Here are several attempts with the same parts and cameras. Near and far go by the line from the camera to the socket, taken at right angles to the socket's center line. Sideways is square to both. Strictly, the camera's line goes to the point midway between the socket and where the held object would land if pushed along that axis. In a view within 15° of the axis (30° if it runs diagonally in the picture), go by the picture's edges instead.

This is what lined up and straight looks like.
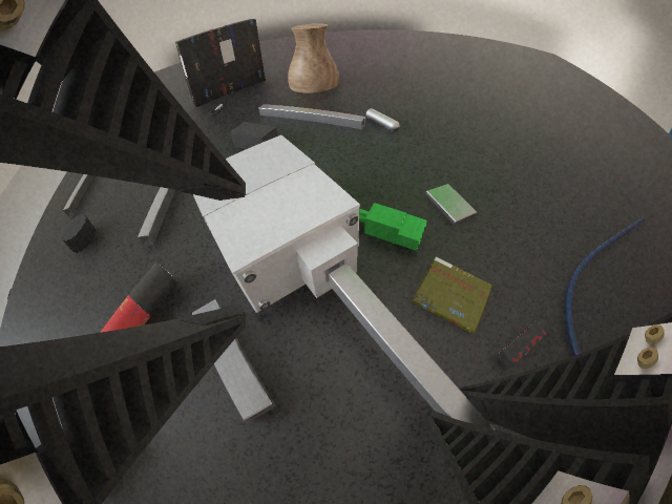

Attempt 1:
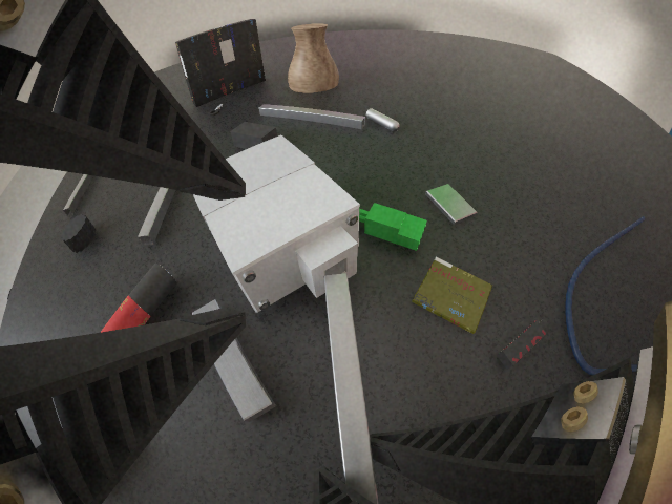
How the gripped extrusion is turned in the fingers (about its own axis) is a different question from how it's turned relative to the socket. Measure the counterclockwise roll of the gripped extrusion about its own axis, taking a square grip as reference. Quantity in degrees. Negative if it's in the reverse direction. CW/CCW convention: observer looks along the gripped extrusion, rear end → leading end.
14
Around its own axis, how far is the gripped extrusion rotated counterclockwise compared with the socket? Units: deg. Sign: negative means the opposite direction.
0
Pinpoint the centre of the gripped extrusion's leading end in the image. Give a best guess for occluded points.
(335, 280)
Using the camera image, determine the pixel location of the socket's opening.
(336, 272)
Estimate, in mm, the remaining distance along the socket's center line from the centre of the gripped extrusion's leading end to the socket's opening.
3.4 mm

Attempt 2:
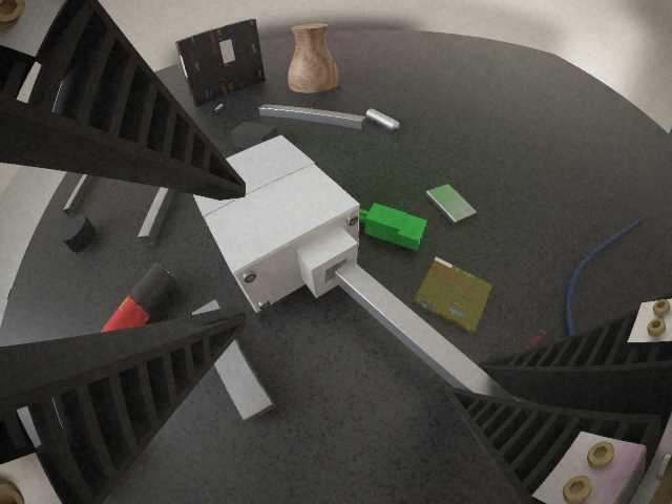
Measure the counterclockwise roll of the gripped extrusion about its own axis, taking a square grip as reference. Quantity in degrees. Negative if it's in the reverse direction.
0
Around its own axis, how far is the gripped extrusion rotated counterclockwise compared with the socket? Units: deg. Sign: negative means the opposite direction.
2
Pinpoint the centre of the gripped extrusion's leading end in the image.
(343, 271)
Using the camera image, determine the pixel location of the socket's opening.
(336, 272)
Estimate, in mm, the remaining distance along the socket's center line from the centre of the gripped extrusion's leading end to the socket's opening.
0.8 mm
